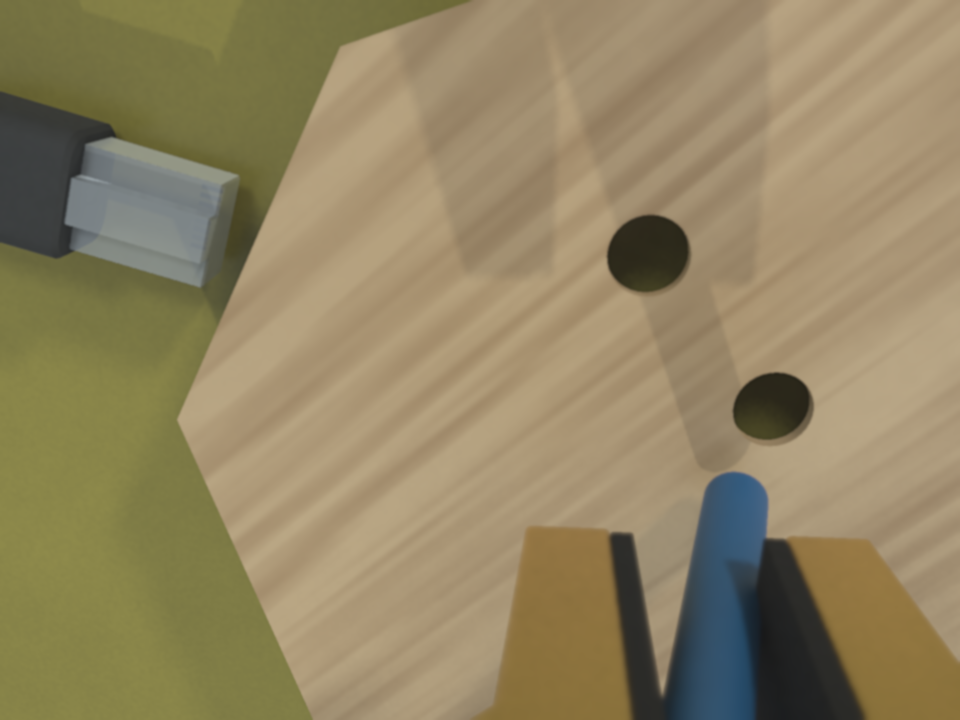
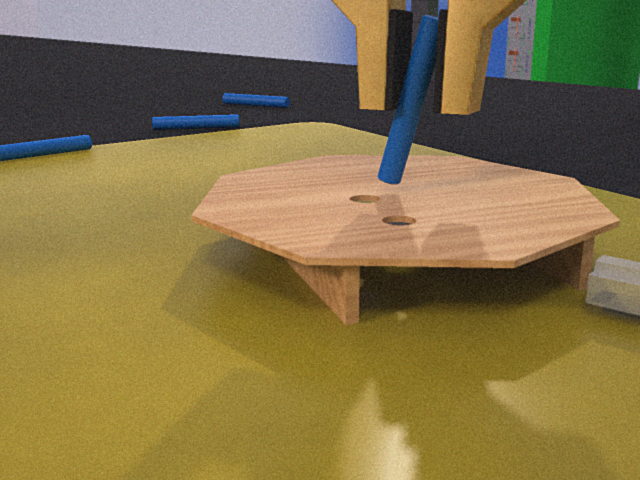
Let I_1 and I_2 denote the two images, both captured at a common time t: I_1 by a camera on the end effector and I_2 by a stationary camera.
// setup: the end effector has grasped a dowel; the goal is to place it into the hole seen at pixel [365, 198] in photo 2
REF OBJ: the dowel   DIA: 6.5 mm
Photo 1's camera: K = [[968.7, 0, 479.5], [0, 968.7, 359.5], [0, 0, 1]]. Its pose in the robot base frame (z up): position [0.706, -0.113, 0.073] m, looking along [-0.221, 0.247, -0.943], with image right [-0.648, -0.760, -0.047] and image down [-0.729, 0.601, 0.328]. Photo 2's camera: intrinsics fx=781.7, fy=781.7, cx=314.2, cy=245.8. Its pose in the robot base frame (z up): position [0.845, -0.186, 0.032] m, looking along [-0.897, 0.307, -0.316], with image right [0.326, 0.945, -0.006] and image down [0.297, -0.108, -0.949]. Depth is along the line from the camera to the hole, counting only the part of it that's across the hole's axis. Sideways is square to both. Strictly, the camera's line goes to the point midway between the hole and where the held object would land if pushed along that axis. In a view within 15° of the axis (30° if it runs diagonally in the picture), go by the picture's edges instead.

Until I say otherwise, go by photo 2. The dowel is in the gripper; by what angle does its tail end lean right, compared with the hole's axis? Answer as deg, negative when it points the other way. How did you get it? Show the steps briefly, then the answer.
Tip at [388, 180]
30 mm back along its center line: [419, 72]
If it were straight, that would be at [391, 67]
The difference has a component of 28.3 px right
At about 3.91 px/mm, that's 28.3 / 3.91 = 7.2 mm
Its tail end leans asin(7.2 / 30) = 14° that way, so its tip points left
Final answer: 14
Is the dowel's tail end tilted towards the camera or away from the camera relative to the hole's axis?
towards
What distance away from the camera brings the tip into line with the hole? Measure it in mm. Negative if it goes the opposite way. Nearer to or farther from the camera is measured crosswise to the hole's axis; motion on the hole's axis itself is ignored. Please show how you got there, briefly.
Photo 2: tip at [388, 180], hole at [365, 198]
Photo 1: tip at [735, 498], hole at [773, 409]
Let g be the gap along the axis, d the offset away from photo 2's camera, and s the offset to the right in photo 2
s ≈ 6.1 mm
In photo 2 it looks 5.0 mm out along the axis: 0.97 g + 0.26 d = 5.0
In photo 1 it looks 6.0 mm out along the axis: 0.44 g + 0.86 d - 0.27 s = 6.0
Solving: g = 3.2 mm, d = 7.2 mm
Final answer: -7.2
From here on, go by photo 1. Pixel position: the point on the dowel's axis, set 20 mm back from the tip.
[722, 602]
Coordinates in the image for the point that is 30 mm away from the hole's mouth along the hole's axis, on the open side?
[869, 561]
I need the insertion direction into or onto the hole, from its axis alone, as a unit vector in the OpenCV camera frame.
[0.05, -0.33, 0.94]
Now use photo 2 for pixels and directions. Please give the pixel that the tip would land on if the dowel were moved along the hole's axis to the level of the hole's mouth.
[388, 192]
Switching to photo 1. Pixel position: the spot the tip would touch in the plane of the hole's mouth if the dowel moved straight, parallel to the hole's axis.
[729, 484]
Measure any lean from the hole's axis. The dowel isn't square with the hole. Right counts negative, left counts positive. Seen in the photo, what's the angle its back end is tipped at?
13°
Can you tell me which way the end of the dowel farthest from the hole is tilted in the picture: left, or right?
Left
